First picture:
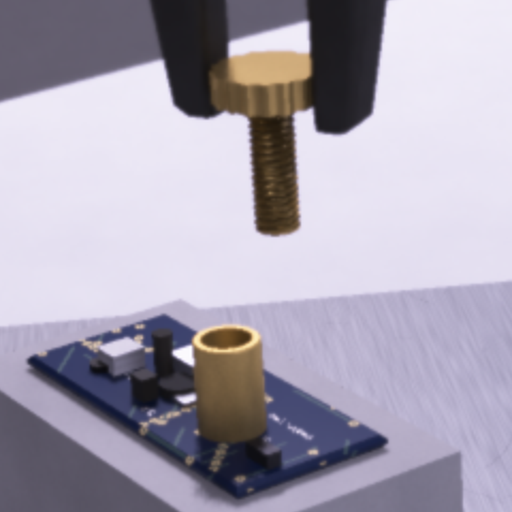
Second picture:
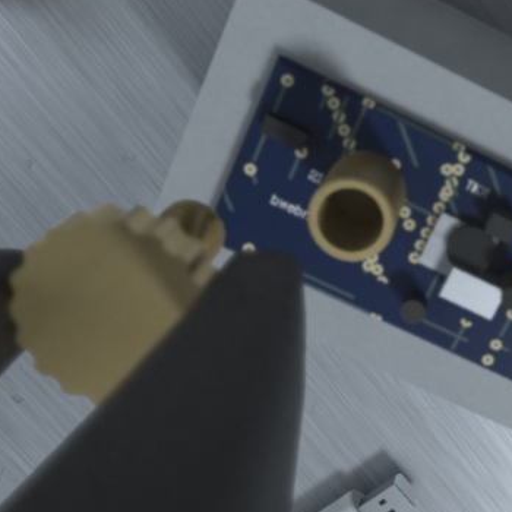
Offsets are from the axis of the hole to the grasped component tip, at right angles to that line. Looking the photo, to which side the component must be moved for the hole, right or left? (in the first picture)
Left
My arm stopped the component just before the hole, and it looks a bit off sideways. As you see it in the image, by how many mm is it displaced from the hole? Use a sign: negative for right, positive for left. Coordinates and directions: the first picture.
-9.9 mm
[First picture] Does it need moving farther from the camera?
Yes.
